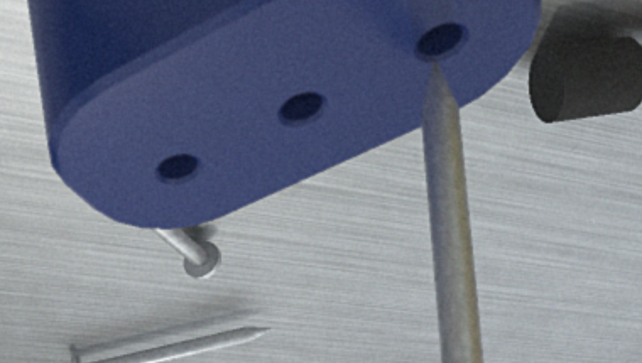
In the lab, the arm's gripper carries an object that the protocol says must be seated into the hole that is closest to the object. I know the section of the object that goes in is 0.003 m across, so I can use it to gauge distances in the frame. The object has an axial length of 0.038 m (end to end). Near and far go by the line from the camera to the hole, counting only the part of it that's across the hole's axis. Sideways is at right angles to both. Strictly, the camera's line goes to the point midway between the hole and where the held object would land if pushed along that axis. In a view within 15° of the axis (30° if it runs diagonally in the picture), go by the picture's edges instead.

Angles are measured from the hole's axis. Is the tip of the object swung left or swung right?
It's swung right.
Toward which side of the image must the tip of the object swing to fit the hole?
Left
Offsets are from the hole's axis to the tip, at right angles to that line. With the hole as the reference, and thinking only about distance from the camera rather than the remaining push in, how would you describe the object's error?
Further from the camera than the target
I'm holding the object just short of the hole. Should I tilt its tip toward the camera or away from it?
Away from the camera.
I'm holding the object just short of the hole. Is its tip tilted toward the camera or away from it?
Toward the camera.
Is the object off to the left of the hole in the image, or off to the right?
It's off to the left.
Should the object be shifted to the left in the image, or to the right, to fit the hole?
It should be shifted to the right.
